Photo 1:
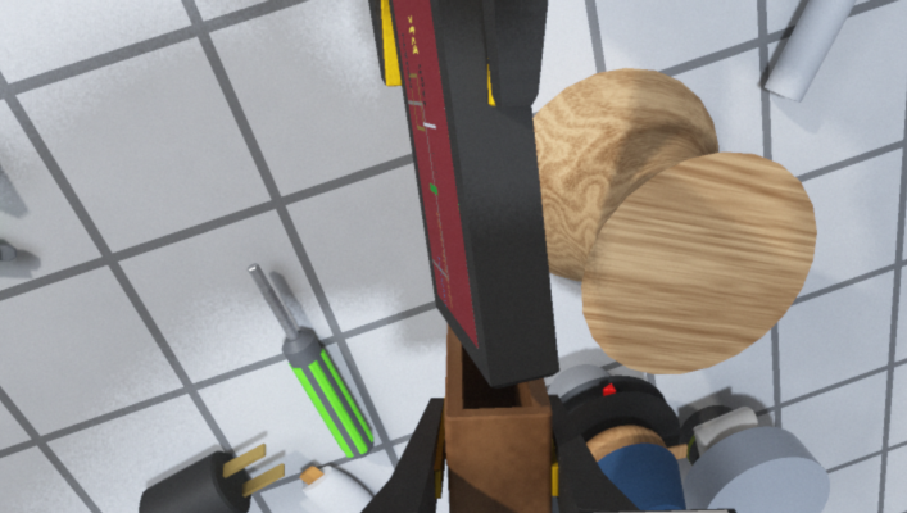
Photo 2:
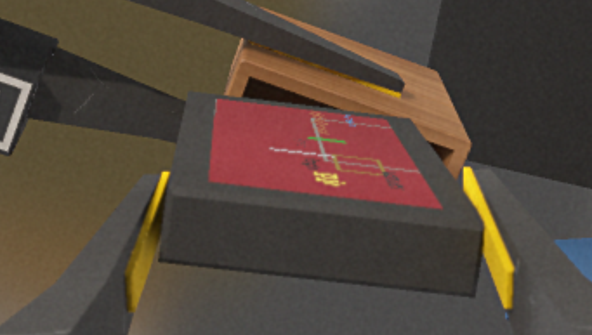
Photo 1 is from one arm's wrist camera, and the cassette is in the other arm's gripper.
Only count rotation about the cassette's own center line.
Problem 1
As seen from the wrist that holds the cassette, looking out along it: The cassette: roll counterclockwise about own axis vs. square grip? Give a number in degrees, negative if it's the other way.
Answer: -9
